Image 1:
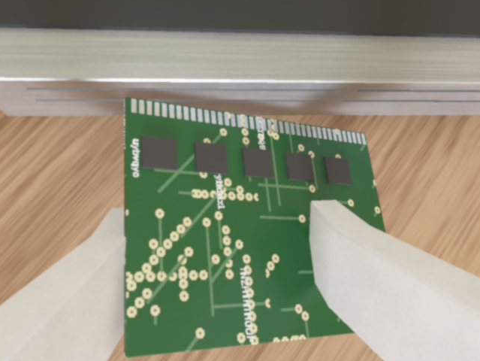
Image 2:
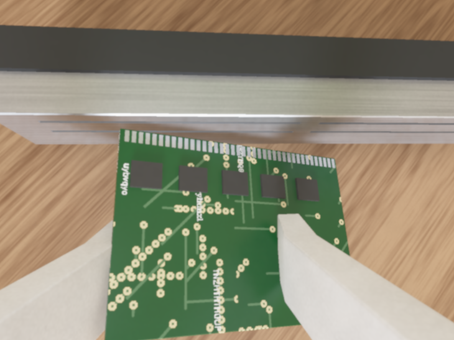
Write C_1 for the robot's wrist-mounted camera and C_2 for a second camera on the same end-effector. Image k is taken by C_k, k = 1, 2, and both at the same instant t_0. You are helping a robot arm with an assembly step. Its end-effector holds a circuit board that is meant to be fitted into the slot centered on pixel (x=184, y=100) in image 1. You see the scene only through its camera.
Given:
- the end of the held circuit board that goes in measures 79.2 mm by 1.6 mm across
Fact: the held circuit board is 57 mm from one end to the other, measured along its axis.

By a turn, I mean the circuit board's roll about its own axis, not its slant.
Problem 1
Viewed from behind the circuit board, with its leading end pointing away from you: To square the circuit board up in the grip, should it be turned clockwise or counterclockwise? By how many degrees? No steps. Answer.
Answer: counterclockwise, 25°
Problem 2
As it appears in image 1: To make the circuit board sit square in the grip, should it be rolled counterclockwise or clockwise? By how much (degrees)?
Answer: counterclockwise, 25°
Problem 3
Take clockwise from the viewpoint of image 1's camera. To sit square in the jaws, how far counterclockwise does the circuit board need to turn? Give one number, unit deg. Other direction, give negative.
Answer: +25
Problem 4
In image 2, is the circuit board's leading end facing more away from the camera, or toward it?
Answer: away
